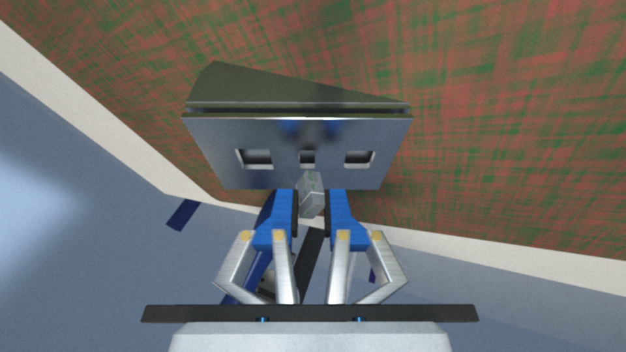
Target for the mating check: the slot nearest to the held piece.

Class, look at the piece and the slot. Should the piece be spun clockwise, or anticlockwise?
anticlockwise
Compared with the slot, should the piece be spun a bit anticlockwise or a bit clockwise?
anticlockwise
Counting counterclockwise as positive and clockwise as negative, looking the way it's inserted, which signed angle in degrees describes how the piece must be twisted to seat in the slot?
27°
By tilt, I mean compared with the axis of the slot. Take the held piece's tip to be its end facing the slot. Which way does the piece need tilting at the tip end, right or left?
Right
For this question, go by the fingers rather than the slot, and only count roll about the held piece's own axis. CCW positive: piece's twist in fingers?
-27°
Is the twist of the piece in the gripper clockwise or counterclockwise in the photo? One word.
clockwise
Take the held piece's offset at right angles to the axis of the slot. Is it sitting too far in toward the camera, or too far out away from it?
Too far out away from it
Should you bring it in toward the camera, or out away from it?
In toward the camera
